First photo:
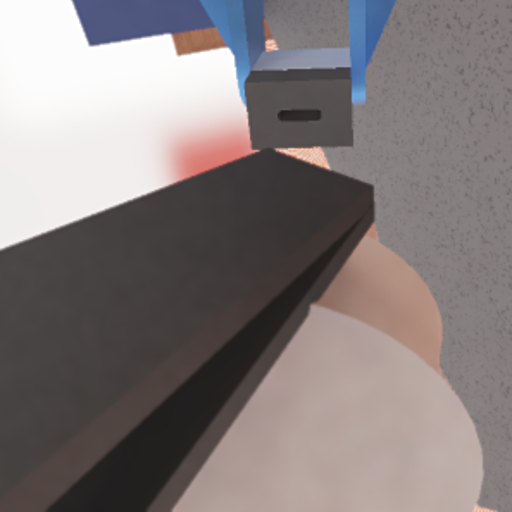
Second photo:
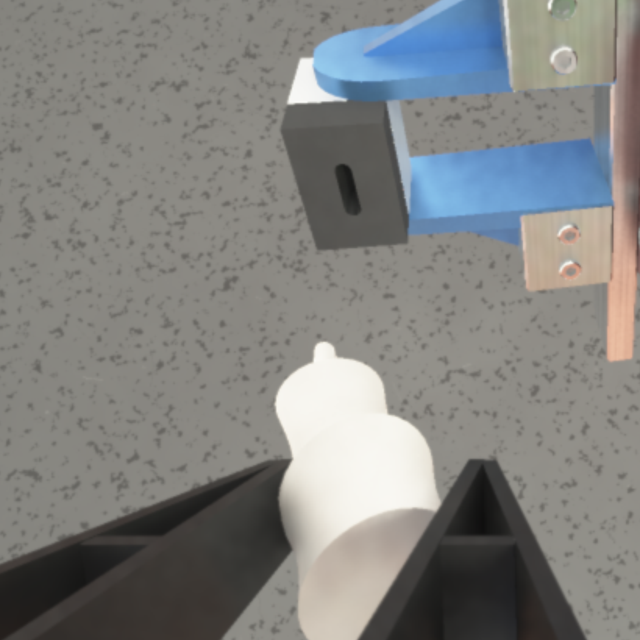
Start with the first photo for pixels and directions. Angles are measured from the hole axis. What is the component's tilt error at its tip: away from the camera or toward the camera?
The tip is off by 16° away from the camera.

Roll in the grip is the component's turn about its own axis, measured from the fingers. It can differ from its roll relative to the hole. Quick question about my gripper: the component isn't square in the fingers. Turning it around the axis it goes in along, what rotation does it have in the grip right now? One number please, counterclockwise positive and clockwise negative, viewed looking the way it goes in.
-18°

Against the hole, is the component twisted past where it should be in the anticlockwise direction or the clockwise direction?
clockwise

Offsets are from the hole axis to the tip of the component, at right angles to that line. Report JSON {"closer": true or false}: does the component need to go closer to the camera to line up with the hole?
{"closer": true}

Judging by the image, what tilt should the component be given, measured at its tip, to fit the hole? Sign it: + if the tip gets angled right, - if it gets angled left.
-4°

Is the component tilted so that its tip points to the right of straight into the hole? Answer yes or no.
yes

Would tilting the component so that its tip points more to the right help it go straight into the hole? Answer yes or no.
no

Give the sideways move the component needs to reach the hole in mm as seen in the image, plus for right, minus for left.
-6.9 mm
